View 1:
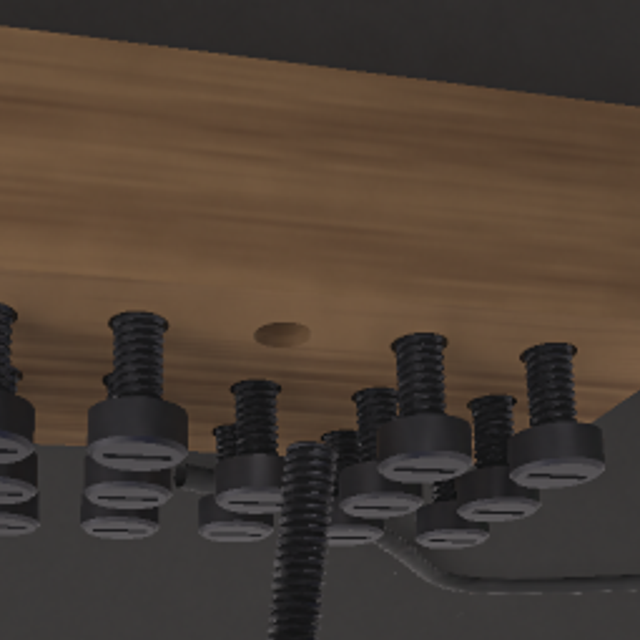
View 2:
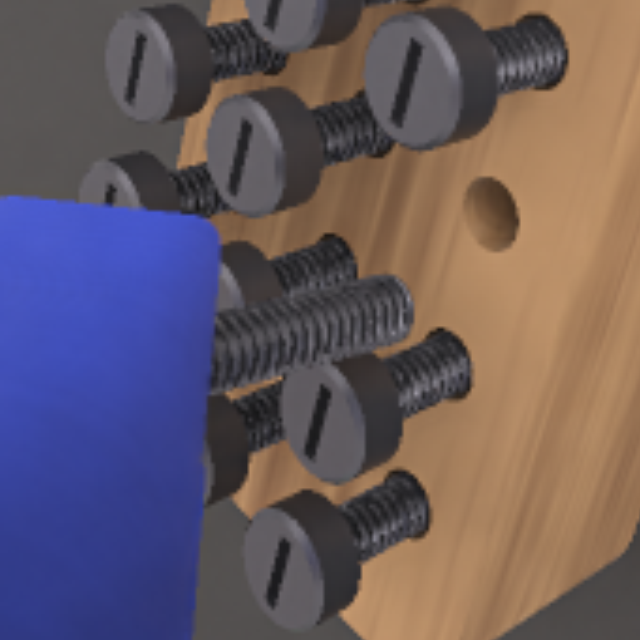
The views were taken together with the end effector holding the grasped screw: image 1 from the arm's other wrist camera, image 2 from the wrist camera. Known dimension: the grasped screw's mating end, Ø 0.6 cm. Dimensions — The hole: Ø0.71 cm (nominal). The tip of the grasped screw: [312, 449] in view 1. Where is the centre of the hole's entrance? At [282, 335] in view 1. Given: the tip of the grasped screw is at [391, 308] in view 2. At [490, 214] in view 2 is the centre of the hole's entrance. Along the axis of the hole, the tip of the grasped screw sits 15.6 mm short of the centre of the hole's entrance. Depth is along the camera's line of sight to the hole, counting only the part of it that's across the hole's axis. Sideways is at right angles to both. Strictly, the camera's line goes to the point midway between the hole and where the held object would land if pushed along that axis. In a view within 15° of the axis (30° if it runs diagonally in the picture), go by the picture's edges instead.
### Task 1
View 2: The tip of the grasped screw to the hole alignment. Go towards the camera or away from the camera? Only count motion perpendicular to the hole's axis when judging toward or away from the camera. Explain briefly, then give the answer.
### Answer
View 2: leading end at [391, 308], hole at [490, 214]
View 1: leading end at [312, 449], hole at [282, 335]
Let g be the gap along the axis, d the offset away from view 2's camera, and s the offset downward in view 2
s ≈ 4.6 mm
In view 2 it looks 10.3 mm out along the axis: 0.73 g + 0.69 d - 0.02 s = 10.3
In view 1 it looks 3.0 mm across the axis (right is positive): 0.56 d + 0.83 s = 3.0
Solving: g = 15.6 mm, d = -1.5 mm
Answer: Away
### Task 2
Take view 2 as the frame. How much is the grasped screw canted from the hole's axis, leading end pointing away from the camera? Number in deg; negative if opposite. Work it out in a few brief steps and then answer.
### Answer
If it were straight, the grasped screw would be seen about 51° from end-on
It's seen about 46° from end-on
Its rear end leans 51 - 46 = 5° towards the camera, so its leading end points away from the camera
Answer: 5
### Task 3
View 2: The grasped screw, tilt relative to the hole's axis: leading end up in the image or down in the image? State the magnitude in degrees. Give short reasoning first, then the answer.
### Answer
Leading end at [391, 308]
10 mm back along its center line: [300, 331]
If it were straight, that would be at [297, 345]
The difference has a component of 11.7 px up in the image
At about 13.02 px/mm, that's 11.7 / 13.02 = 0.9 mm
Its rear end leans asin(0.9 / 10) = 5° that way, so its leading end points down in the image
Answer: 5° down
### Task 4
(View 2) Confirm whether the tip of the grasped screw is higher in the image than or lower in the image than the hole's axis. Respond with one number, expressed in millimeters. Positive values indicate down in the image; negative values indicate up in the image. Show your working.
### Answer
Leading end at [391, 308], hole at [490, 214]
Gap along the axis ≈ 15.6 mm
Pushed straight in, it lands at [517, 258]
Its miss has a component of 50.7 px down in the image
Scale that way ≈ 11.04 px/mm
Offset = 50.7 / 11.04 = 4.6 mm
Answer: 4.6
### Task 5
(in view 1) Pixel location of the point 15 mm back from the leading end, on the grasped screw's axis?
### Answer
[298, 578]
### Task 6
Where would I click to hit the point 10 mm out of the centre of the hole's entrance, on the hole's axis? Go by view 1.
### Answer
[284, 414]
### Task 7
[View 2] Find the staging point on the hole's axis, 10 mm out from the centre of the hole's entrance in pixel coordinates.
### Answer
[412, 241]
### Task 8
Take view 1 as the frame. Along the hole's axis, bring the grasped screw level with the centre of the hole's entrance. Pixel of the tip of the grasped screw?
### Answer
[308, 320]
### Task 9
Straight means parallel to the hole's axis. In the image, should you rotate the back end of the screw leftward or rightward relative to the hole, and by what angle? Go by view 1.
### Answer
Rightward, 7°
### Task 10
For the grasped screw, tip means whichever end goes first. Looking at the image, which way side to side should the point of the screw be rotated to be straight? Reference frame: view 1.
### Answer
Left
